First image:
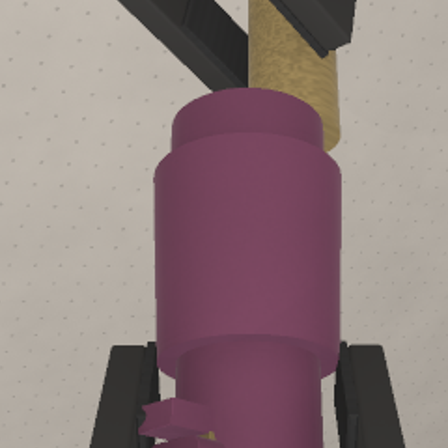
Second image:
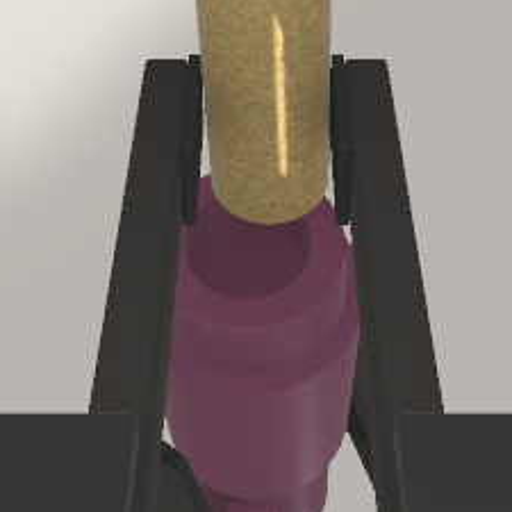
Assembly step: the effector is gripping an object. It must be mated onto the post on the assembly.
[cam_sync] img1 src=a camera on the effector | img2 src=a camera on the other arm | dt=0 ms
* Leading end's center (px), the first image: [247, 129]
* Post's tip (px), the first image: [294, 137]
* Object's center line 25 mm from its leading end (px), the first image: [247, 240]
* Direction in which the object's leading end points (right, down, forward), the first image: [0.00, -0.90, 0.44]
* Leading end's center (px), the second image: [247, 242]
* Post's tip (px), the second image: [270, 174]
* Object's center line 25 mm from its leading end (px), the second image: [253, 331]
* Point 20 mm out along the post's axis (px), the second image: [272, 248]
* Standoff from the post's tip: 2.1 mm
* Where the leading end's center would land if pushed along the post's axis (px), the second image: [247, 234]
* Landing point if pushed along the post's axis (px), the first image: [247, 120]
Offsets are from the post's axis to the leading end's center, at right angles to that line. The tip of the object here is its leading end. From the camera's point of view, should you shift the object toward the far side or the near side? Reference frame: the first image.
The far side
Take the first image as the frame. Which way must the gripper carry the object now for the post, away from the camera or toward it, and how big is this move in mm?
Away from the camera, 7.0 mm.
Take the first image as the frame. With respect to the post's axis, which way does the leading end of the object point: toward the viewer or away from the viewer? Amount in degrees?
0 degrees
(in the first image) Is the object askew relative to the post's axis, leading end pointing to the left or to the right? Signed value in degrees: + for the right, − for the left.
0
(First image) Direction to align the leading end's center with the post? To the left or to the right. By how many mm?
9.7 mm right
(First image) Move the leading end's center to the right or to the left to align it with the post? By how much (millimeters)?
9.7 mm right
